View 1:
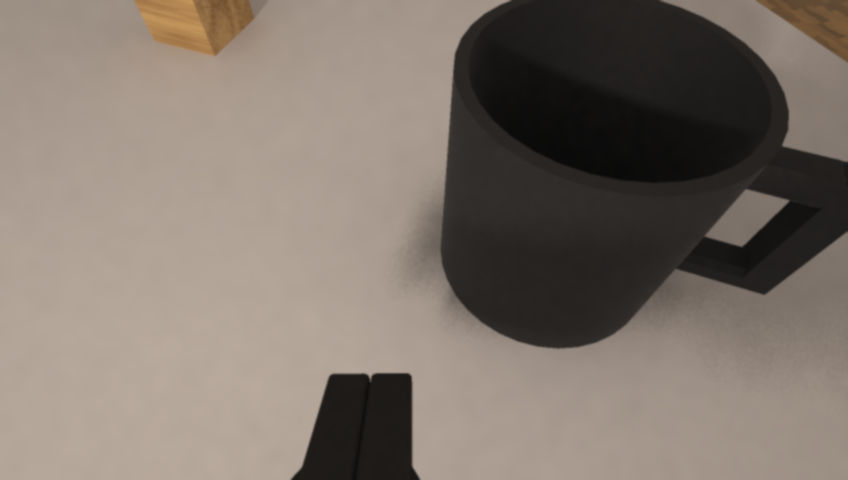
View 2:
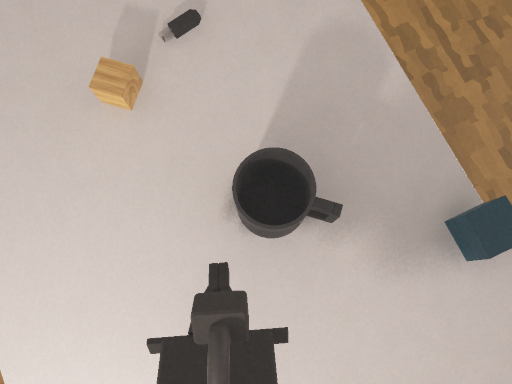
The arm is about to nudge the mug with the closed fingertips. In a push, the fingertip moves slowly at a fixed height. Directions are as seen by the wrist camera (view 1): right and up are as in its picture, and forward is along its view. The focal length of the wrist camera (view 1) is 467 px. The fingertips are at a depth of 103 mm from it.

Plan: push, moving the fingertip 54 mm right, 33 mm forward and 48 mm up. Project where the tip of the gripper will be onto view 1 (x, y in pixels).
(568, 202)

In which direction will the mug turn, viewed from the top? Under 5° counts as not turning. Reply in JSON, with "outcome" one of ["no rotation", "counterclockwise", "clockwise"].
{"outcome": "no rotation"}
